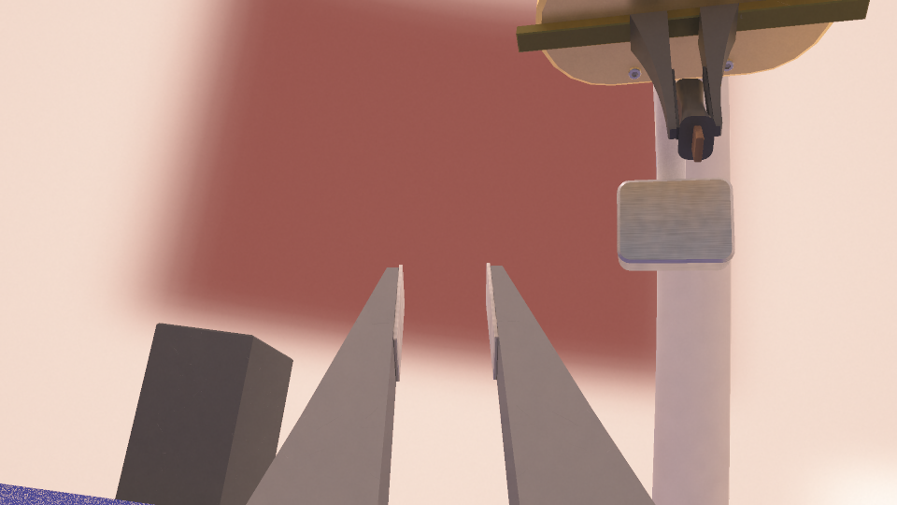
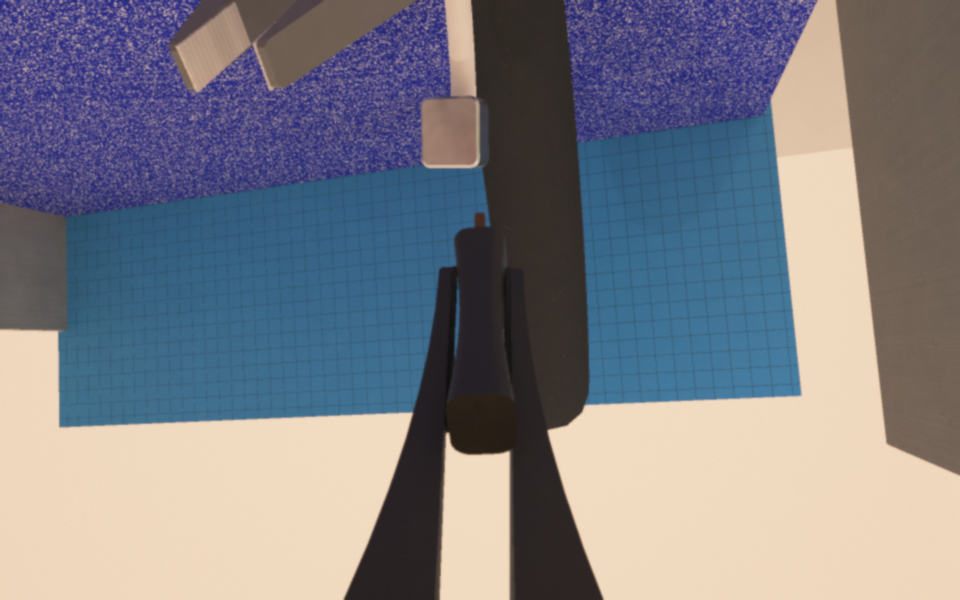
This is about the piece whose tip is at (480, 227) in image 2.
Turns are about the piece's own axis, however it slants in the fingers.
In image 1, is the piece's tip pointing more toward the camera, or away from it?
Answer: toward

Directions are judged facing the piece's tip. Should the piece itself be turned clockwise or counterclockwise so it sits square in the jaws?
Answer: counterclockwise
